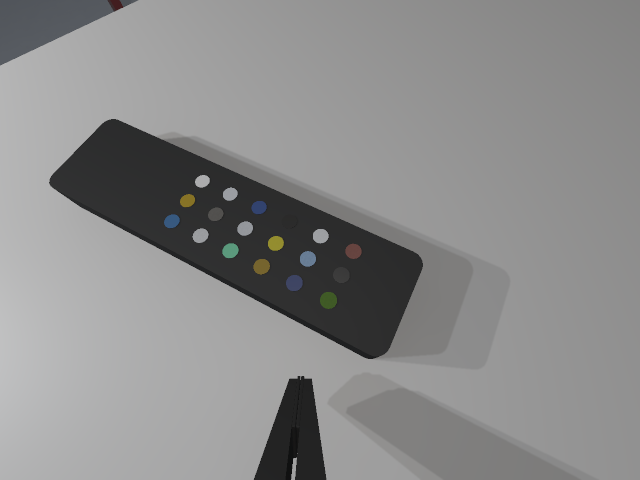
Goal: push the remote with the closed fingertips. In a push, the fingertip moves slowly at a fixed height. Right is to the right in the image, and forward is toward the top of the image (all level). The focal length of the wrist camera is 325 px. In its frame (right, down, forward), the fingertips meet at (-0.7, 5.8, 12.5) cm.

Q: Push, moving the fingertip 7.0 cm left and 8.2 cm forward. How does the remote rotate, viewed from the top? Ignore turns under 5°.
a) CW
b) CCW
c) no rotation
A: a

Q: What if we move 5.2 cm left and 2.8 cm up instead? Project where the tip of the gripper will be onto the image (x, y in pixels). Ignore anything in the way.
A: (125, 393)

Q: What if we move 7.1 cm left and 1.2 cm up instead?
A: (97, 391)
